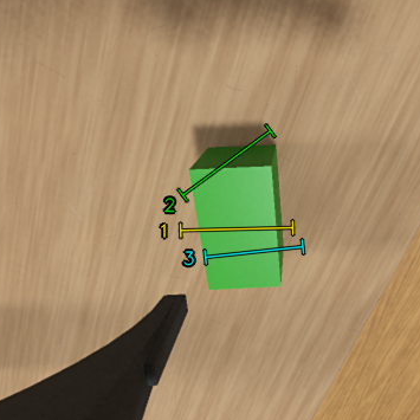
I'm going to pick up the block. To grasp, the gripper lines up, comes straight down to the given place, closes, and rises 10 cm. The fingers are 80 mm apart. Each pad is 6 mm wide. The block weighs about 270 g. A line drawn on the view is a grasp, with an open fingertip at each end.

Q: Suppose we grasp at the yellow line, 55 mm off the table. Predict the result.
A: It's held firmly, and lifts cleanly.
